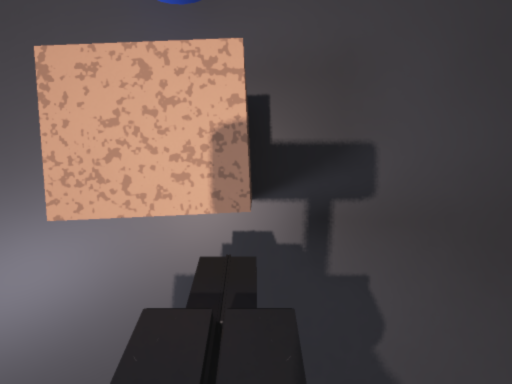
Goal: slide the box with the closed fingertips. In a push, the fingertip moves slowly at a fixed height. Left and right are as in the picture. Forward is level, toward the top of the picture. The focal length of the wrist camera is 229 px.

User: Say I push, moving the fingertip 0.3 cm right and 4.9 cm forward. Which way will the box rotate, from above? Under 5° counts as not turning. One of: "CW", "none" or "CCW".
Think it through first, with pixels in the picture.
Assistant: The push goes from (229, 270) to (235, 153).
In the picture, it goes mostly up.
The center of mass is at (174, 145). Projected to the push's height, it's at (166, 141).
The push's line passes right of the center of mass.
Pushing up, right of the center of mass, turns it counterclockwise.
Answer: CCW
